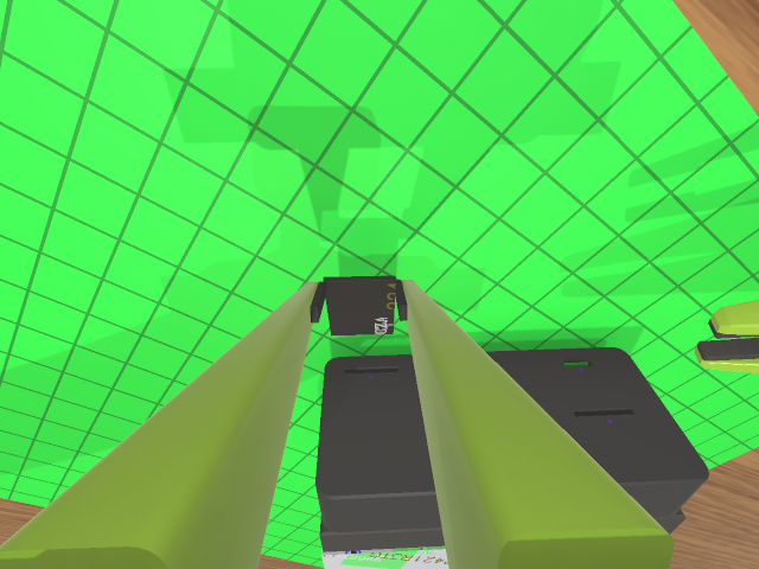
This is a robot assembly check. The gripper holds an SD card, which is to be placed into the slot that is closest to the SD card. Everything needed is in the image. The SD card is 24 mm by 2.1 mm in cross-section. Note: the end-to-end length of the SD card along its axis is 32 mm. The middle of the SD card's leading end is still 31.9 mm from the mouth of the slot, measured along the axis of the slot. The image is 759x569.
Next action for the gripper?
Tilt the SD card's tail end 12 degrees away from the camera, pivoting on its leading end. Move the SD card 3.1 mm right and 8.8 mm away from the camera. Then guide it straight in.
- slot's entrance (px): [371, 370]
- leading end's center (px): [362, 333]
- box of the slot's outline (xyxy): [344, 367, 398, 373]
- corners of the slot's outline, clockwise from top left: [344, 369], [397, 367], [398, 371], [344, 373]
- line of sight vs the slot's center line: 41 degrees
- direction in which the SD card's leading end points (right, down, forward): [0.00, 0.65, 0.76]
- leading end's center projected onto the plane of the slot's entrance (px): [364, 386]
